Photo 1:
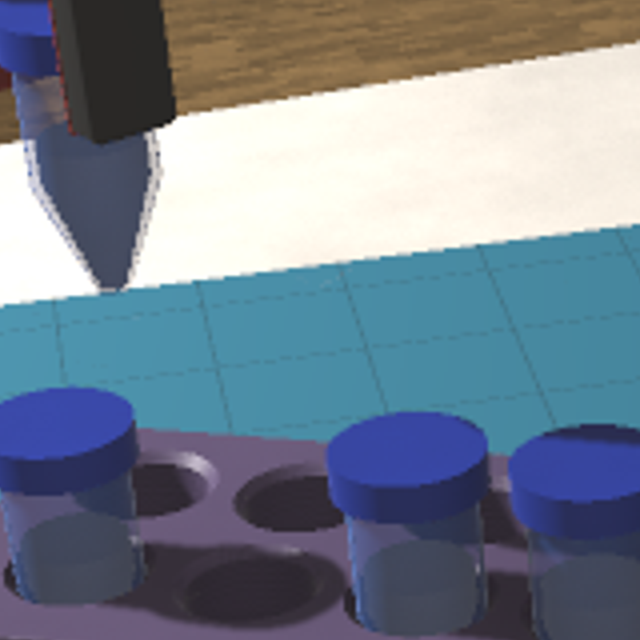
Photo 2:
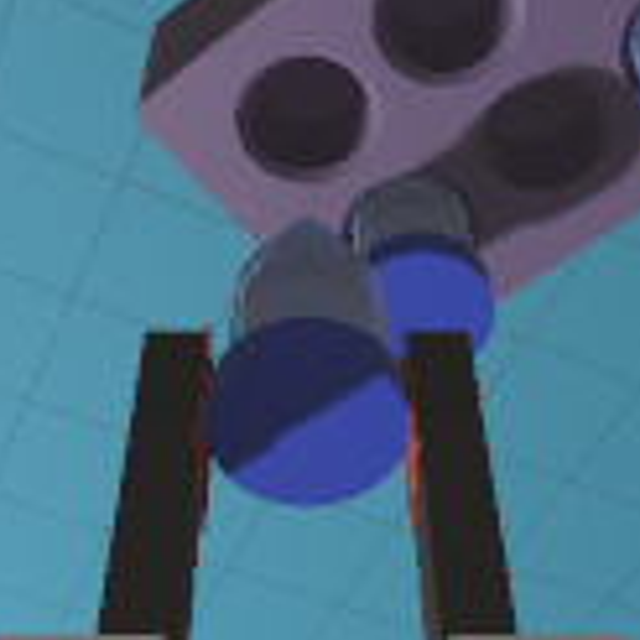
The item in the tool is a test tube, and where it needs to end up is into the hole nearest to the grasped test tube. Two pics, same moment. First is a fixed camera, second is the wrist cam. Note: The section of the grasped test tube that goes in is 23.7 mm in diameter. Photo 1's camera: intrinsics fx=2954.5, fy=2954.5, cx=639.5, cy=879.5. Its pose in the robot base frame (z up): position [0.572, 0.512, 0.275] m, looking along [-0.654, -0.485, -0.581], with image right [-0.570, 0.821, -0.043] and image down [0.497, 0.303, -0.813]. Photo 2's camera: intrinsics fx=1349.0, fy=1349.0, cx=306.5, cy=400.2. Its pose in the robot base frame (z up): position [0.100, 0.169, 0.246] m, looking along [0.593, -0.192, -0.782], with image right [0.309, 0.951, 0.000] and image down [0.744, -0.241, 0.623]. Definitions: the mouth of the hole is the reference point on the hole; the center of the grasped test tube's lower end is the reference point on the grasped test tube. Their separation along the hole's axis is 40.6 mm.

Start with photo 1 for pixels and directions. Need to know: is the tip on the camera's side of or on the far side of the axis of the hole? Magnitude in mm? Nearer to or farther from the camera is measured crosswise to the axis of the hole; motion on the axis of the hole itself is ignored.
0 mm
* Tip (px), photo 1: (113, 289)
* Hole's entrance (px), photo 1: (145, 484)
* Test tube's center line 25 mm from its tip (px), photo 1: (93, 160)
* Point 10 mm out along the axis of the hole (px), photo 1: (138, 437)
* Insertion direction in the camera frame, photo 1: [0.04, 0.81, 0.58]
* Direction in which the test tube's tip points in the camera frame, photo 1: [0.04, 0.81, 0.58]
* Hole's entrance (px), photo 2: (308, 119)
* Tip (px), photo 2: (307, 229)
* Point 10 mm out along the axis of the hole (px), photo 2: (308, 143)
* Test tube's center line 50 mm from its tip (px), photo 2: (307, 416)
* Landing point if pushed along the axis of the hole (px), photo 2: (307, 119)
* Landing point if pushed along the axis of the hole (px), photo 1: (144, 483)
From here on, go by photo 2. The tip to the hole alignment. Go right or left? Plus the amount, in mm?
0 mm
